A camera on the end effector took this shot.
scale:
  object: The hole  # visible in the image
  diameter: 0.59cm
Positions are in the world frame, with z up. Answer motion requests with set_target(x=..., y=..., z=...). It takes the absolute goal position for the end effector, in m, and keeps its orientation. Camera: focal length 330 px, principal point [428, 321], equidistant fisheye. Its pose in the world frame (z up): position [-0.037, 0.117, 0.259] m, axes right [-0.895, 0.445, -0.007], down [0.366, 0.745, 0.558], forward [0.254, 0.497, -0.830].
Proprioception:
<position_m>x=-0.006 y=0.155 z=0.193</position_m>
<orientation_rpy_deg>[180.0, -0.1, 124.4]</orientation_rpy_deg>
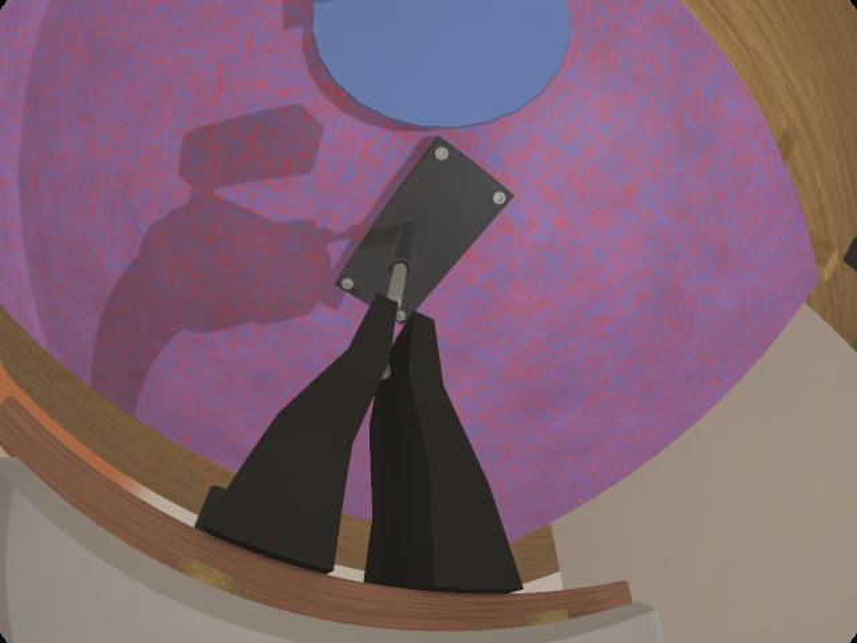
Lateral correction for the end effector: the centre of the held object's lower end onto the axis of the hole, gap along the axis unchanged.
set_target(x=-0.006, y=0.155, z=0.193)
